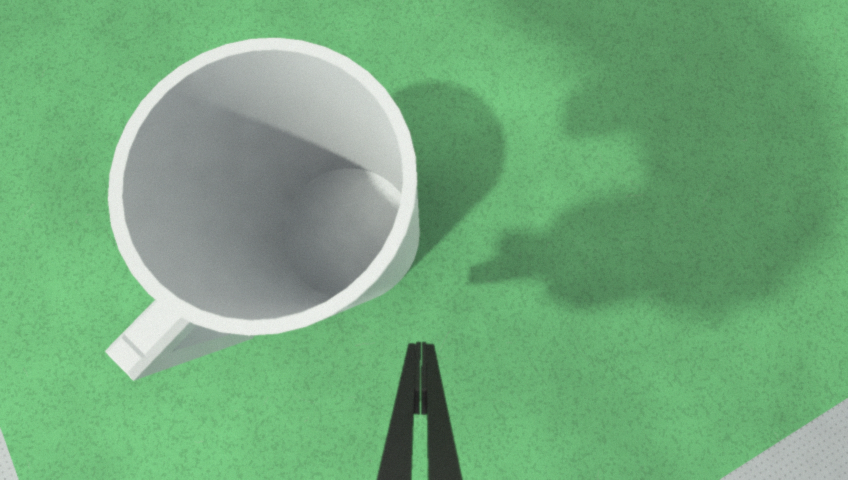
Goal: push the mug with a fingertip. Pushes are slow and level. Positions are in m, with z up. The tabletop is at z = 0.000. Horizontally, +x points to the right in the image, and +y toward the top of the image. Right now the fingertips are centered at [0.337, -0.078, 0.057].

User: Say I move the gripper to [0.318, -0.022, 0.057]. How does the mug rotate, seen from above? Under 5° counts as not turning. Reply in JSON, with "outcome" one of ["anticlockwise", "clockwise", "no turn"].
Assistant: {"outcome": "anticlockwise"}

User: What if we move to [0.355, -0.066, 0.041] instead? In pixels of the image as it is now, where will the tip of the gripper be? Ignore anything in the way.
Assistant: [464, 311]

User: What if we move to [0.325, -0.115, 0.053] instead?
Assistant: [387, 456]

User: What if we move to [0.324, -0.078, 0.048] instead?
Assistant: [388, 346]

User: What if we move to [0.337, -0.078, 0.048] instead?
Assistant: [421, 346]
